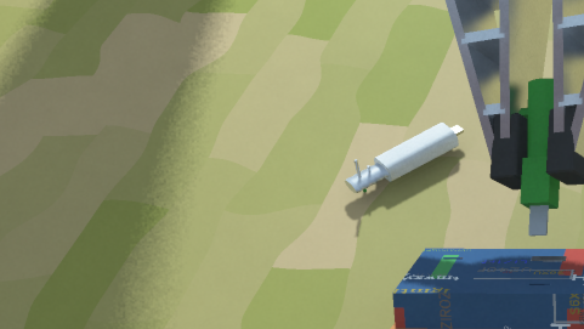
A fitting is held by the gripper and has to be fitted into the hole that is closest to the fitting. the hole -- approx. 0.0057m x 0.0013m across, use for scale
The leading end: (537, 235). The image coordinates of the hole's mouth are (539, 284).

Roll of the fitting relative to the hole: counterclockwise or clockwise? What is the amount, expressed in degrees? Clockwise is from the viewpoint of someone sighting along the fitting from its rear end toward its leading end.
Hard to tell from this view: probably between 43.0° clockwise and 13.0° clockwise. I'd look again from closer, or from another side.
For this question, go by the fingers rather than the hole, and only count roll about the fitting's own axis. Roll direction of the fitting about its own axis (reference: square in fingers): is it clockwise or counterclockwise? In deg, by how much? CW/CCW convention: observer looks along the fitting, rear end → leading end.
Hard to tell from this view: probably between 0.0° and 30.0° counterclockwise. I'd look again from closer, or from another side.
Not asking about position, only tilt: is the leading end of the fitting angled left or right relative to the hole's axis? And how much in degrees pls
left, 5.0°
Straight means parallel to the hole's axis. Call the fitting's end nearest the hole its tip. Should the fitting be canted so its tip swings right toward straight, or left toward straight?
Right
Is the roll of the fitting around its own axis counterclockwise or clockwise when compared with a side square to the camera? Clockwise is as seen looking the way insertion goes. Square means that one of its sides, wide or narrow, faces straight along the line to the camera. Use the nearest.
clockwise
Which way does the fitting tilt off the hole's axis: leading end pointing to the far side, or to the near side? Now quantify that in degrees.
near side, 28.4°
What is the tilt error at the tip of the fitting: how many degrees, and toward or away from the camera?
28.4° toward the camera
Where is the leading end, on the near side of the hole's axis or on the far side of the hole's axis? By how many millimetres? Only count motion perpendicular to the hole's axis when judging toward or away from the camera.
far side, 3.7 mm
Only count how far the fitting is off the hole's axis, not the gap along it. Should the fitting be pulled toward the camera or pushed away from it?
pulled
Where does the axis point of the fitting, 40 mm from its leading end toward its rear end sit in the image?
(545, 97)
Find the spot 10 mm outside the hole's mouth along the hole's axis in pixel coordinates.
(538, 249)
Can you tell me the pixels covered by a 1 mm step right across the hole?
3.6
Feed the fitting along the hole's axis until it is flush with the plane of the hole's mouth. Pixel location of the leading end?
(539, 280)
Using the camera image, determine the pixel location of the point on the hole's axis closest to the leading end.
(538, 239)
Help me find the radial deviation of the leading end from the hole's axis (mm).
3.7 mm
